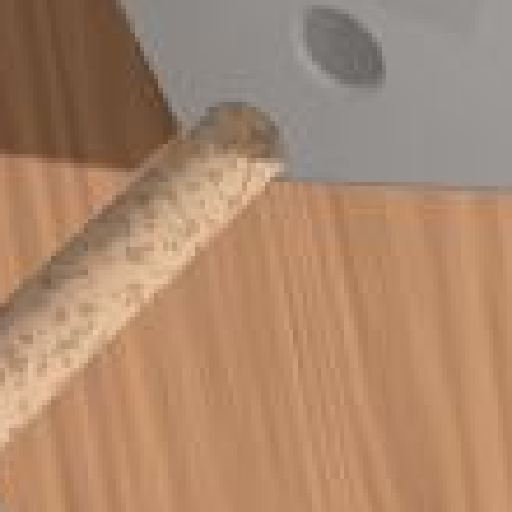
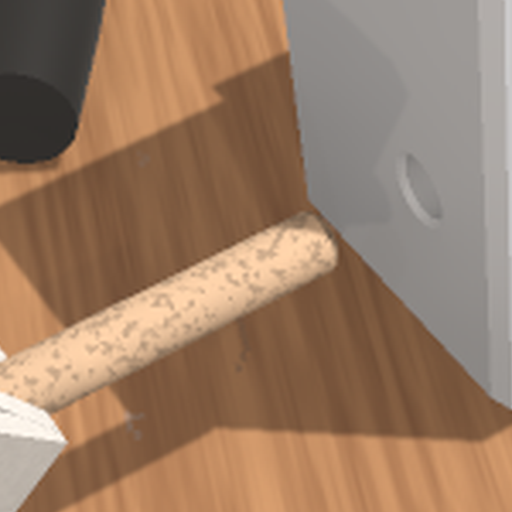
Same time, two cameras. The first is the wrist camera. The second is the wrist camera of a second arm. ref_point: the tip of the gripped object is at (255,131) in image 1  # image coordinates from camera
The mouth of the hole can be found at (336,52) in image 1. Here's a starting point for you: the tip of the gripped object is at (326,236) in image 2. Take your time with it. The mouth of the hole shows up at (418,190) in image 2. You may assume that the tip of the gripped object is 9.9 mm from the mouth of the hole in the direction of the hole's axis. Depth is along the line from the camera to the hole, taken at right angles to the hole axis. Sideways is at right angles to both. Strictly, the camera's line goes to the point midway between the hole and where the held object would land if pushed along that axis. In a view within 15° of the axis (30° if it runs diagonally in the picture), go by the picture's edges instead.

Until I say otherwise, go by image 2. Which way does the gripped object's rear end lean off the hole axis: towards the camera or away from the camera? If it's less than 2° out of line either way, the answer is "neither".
neither

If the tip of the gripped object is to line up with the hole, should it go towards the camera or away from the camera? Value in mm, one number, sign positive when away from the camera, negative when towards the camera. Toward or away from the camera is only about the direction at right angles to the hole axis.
0

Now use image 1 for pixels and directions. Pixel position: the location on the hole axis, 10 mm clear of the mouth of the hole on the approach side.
(253,131)

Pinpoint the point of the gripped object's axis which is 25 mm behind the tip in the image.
(7,368)

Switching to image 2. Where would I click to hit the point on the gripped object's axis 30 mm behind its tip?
(25,388)

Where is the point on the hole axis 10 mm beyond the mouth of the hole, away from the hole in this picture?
(325,237)

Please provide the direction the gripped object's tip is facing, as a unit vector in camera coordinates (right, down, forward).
[0.84, -0.46, 0.30]

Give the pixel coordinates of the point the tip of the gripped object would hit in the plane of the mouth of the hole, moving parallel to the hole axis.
(418,190)

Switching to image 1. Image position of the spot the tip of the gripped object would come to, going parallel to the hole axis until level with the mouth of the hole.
(337,52)

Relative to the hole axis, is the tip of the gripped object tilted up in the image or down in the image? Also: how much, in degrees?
0°
